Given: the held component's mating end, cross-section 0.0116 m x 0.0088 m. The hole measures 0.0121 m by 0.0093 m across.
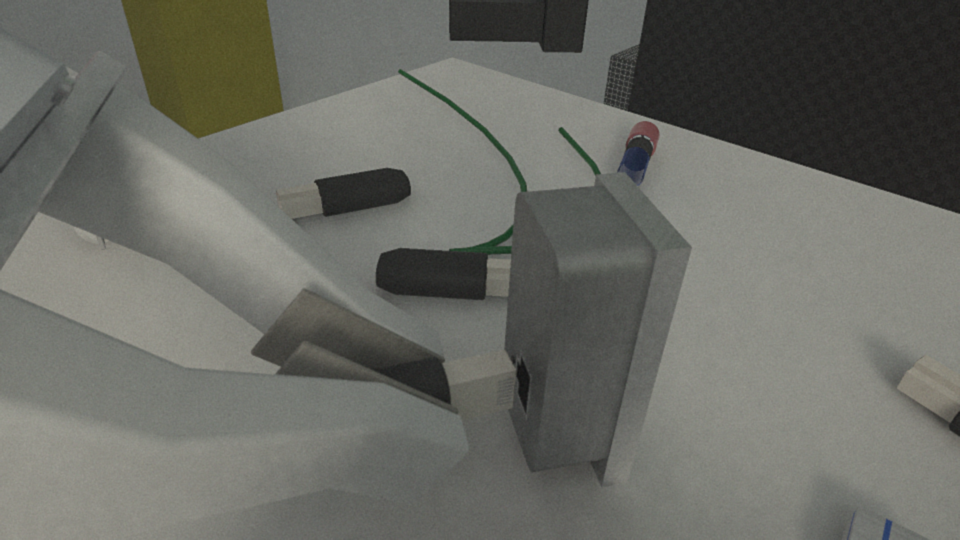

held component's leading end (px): (509, 378)
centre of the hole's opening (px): (523, 385)
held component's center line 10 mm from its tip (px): (465, 388)
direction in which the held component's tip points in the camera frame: [0.94, -0.17, 0.29]
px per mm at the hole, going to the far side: 1.1
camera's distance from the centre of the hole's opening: 14.4 cm
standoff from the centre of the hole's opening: 3.9 mm
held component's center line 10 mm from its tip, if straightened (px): (464, 385)
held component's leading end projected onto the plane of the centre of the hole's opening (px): (526, 376)

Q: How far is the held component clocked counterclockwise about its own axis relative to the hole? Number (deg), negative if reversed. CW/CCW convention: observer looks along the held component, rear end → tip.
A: 0

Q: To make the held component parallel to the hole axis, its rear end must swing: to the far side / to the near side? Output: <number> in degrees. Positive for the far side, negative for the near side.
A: 4

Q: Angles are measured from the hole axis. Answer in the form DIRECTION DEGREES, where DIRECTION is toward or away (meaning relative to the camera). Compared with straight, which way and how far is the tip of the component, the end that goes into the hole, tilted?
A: away 4

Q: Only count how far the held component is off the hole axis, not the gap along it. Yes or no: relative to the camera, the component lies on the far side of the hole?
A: No
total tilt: 6°
